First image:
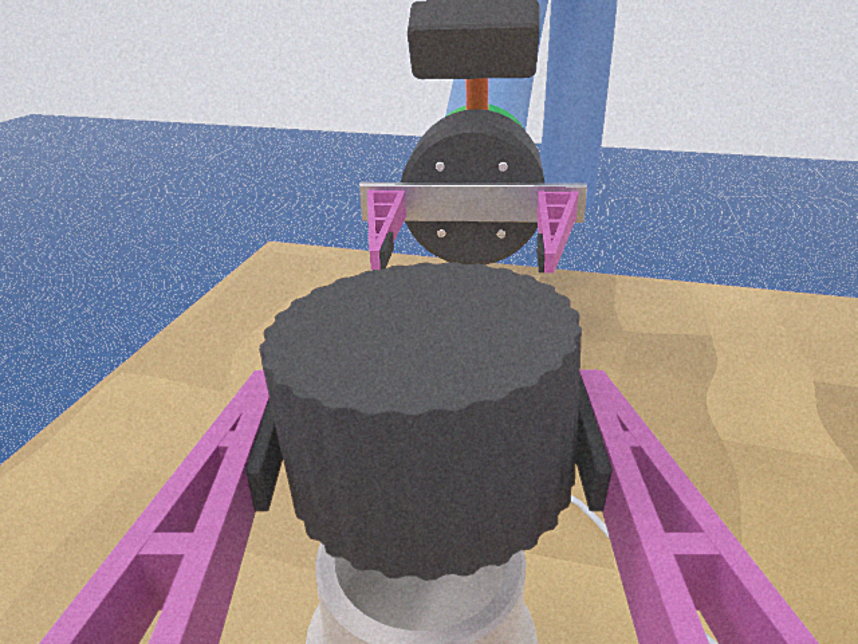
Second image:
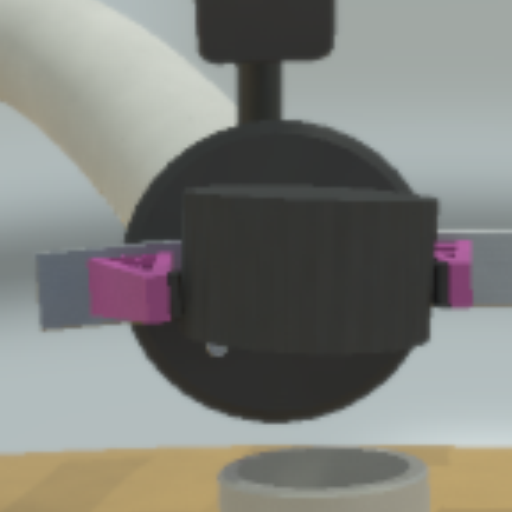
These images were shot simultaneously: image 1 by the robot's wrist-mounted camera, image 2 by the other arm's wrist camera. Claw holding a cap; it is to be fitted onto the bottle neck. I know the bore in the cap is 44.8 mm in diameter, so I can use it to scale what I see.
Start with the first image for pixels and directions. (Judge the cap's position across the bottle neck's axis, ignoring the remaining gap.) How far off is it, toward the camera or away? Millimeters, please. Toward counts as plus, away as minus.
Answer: +4.7 mm
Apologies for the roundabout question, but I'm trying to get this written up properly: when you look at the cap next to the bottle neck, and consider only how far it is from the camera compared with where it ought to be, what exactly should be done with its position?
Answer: Move it farther from the camera
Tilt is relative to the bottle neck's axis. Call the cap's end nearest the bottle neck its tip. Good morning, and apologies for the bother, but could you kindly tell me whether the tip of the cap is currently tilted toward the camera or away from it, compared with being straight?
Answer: Toward
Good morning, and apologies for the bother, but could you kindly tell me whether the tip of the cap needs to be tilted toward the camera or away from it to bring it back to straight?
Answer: Away
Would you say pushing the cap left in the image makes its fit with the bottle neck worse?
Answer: No
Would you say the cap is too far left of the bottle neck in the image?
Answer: No
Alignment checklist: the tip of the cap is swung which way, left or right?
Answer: right
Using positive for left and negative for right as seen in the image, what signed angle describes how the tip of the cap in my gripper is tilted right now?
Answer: -4.1°
